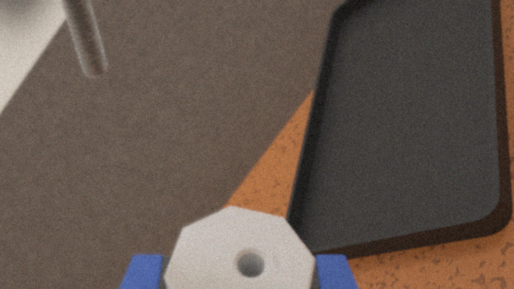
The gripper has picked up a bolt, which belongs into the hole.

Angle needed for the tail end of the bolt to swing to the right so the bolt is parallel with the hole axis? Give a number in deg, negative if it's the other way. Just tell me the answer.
0
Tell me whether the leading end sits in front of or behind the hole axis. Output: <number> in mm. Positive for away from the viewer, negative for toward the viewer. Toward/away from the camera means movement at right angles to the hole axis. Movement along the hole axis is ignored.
27.6
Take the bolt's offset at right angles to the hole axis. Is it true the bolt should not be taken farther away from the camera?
Yes
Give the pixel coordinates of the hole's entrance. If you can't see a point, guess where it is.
(251, 263)
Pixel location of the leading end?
(96, 70)
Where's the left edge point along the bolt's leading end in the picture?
(83, 72)
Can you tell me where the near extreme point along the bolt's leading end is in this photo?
(96, 78)
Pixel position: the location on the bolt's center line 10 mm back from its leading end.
(79, 13)
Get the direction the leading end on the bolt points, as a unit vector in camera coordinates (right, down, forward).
[-0.02, 0.56, 0.83]
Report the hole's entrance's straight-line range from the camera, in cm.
7.9 cm
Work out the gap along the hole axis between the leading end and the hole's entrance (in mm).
21.8 mm
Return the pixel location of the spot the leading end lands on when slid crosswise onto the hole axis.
(257, 186)
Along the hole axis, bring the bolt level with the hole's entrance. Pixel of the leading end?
(122, 160)
